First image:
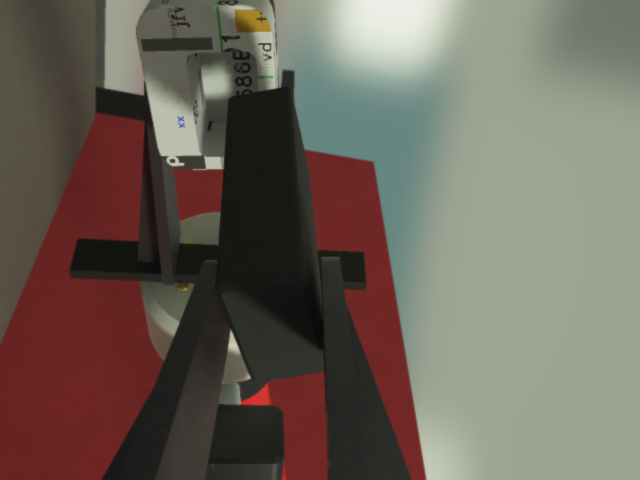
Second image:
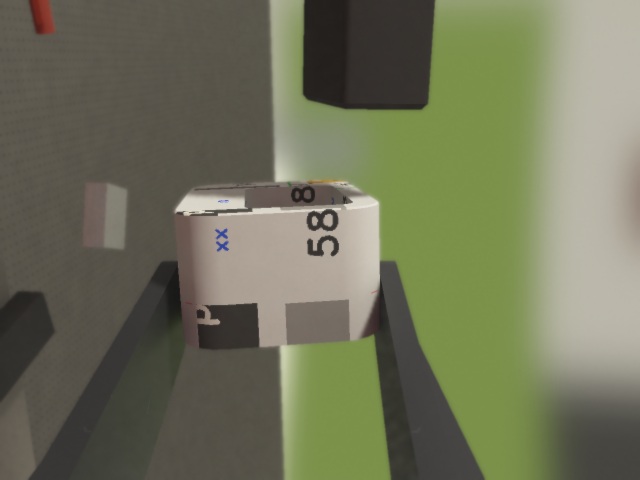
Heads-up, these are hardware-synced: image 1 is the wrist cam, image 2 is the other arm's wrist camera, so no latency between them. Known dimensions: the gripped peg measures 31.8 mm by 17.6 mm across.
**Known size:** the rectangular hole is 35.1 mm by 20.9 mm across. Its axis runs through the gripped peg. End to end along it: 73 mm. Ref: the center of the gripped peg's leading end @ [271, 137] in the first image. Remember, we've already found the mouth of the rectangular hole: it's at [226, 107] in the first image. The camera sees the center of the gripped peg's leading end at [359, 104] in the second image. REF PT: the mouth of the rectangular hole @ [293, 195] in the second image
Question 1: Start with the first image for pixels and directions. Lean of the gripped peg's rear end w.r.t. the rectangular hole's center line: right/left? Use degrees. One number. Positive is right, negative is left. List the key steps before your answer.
Leading end at [271, 137]
50 mm back along its center line: [274, 257]
If it were straight, that would be at [263, 244]
The difference has a component of 13.5 px right
At about 4.39 px/mm, that's 13.5 / 4.39 = 3.1 mm
Its rear end leans asin(3.1 / 50) = 4° that way, so its leading end points left
Answer: 4
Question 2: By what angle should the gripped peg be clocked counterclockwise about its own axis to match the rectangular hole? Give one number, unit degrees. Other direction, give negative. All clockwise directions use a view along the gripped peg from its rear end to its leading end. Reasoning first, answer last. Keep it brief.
Across its leading end, its midline runs from [245, 142] to [296, 133]
Matched to the rectangular hole, that would run from [244, 139] to [297, 136]
So it's rolled about 9° counterclockwise
Answer: -9
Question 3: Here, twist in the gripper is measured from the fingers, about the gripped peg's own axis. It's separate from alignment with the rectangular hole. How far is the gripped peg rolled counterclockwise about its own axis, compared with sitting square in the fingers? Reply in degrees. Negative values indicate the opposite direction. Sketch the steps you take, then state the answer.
Across its leading end, its midline runs from [245, 142] to [296, 133]
Square in the fingers, that would run from [244, 139] to [297, 136]
So it's rolled about 8° counterclockwise
Answer: 8
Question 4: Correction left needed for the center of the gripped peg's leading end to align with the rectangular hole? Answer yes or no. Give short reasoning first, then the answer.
Leading end at [271, 137], rectangular hole at [226, 107]
Gap along the axis ≈ 18.5 mm
Pushed straight in, it lands at [273, 109]
Its miss has a component of 46.7 px right
Scale that way ≈ 3.26 px/mm
Offset = 46.7 / 3.26 = 14.3 mm
Answer: yes
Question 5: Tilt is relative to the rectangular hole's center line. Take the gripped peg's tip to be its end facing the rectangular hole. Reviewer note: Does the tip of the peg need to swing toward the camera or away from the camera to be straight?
The tip needs to swing 4° away from the camera.
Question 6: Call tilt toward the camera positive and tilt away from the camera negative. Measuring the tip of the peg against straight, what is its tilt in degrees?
+4°
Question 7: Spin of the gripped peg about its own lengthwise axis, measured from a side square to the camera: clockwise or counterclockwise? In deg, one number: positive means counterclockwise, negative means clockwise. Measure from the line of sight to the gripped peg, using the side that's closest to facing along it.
11
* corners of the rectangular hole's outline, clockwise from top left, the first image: [184, 53], [255, 51], [263, 155], [199, 157]
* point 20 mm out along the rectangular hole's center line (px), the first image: [219, 138]
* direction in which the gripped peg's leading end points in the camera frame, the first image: [-0.07, -0.67, 0.74]
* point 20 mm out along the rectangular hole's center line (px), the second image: [289, 99]
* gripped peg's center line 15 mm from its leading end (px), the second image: [362, 28]
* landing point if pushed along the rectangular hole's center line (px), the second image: [361, 192]
